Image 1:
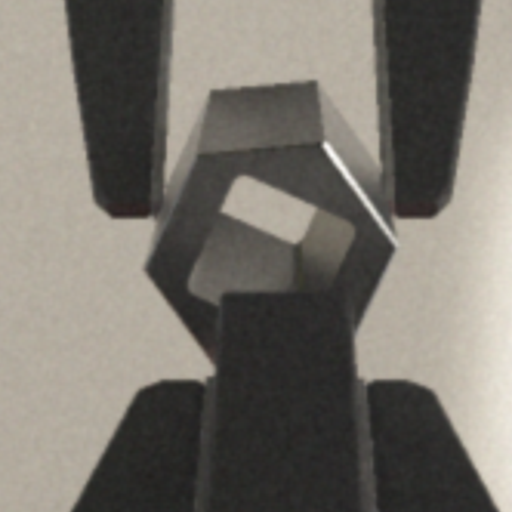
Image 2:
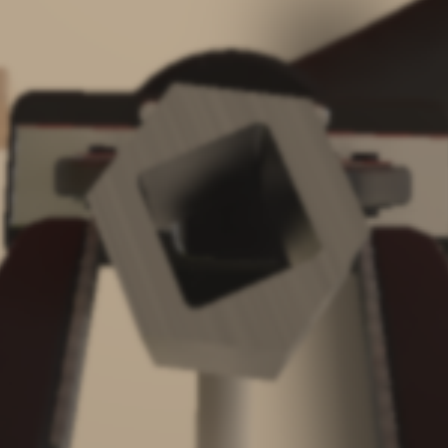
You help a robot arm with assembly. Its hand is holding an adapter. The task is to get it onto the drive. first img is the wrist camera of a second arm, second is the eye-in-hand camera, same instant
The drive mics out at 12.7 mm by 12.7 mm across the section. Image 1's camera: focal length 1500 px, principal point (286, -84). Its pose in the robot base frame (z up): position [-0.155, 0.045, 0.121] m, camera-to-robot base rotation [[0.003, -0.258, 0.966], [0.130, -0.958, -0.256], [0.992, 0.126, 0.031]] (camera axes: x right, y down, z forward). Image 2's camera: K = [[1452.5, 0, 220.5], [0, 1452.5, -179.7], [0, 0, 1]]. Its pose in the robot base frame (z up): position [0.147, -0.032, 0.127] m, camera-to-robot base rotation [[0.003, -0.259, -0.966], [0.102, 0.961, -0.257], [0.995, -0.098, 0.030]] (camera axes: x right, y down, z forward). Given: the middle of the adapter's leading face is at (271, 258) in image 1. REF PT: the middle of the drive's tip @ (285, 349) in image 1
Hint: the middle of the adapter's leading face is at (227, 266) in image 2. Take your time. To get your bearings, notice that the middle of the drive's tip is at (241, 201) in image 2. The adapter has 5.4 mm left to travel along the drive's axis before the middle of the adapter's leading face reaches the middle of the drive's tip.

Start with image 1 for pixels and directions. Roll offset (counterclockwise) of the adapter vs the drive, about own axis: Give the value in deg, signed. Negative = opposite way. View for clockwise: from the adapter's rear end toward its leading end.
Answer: 25

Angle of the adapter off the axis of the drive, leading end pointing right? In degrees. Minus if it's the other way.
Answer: 0

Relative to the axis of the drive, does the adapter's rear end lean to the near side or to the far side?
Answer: far side

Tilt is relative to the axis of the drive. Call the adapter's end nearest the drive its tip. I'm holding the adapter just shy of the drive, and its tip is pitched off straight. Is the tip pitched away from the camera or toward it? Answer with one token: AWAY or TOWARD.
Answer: TOWARD

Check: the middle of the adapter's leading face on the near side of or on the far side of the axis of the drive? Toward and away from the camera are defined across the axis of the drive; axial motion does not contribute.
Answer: near side

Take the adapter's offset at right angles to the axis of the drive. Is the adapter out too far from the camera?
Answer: No
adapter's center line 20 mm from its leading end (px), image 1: (271, 203)
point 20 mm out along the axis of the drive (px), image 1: (285, 247)
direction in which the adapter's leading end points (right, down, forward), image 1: [0.01, 0.08, -1.00]
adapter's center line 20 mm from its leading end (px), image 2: (227, 235)
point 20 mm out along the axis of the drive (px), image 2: (243, 205)
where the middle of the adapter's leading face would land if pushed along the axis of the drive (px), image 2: (226, 263)
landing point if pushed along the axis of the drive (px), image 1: (270, 286)

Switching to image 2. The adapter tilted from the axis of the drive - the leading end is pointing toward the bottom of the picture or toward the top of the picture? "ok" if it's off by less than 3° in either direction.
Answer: down
